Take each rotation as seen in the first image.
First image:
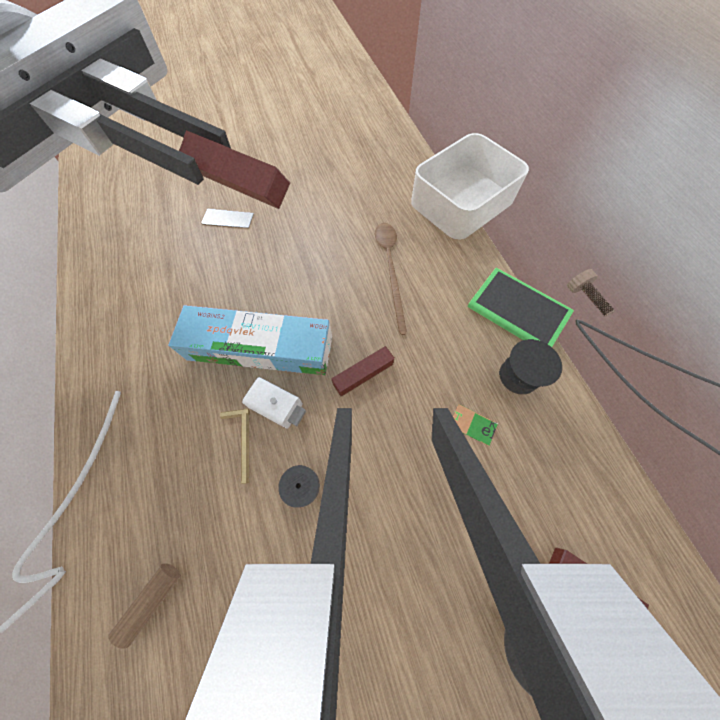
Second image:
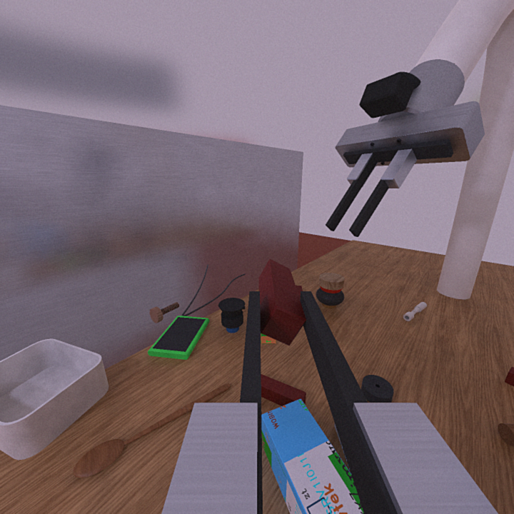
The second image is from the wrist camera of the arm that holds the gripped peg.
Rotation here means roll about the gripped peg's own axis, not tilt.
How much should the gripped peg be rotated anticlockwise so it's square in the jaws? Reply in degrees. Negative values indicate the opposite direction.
-28
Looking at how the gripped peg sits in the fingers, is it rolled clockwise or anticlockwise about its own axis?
Anticlockwise
